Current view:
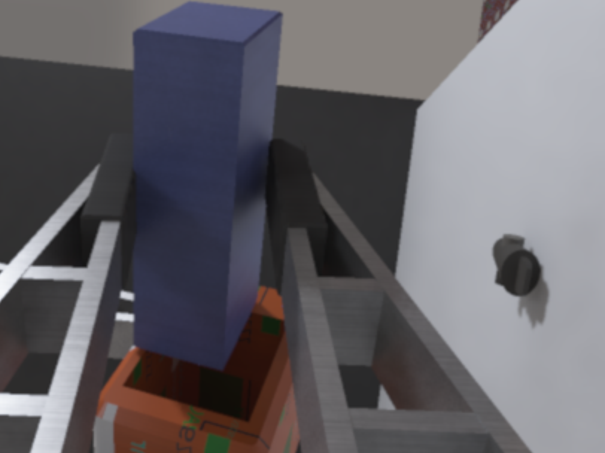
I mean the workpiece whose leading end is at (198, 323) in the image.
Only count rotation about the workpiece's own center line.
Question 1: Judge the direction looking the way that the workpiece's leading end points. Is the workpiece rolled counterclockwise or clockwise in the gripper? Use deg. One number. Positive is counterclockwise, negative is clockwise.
-18.3
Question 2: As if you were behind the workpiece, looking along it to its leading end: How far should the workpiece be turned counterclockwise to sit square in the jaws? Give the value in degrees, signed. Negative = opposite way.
18.3
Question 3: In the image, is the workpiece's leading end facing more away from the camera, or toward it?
away
